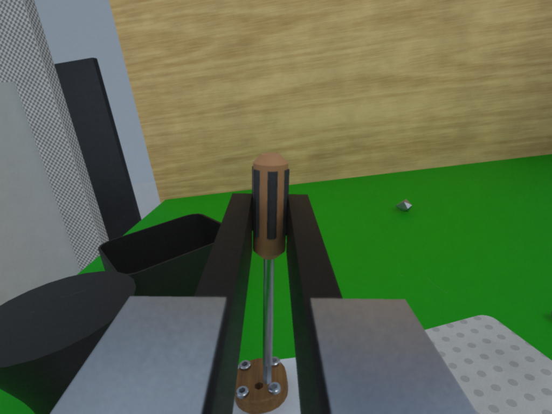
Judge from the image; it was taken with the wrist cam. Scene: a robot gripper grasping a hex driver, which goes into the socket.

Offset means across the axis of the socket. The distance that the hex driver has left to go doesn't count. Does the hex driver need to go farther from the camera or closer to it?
Farther from the camera, by 3 mm.

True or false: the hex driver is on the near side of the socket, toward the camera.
True

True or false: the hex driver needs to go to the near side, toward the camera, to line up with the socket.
False

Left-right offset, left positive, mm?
-4 mm

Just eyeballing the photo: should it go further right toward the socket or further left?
It should go further left.

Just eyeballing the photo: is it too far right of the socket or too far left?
It's too far right.

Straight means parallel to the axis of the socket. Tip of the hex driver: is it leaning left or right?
Left.

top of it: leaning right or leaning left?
right
